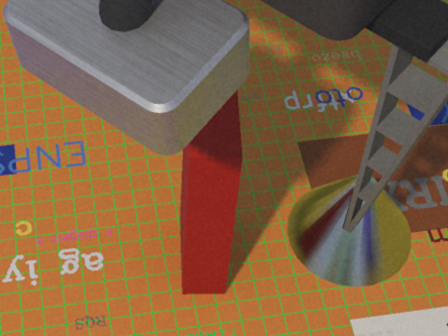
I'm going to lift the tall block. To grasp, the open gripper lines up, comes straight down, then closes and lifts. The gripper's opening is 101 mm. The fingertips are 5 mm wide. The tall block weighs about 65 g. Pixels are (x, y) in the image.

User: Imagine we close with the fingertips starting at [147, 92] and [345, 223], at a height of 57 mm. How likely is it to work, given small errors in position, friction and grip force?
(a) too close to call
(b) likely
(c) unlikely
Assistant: c
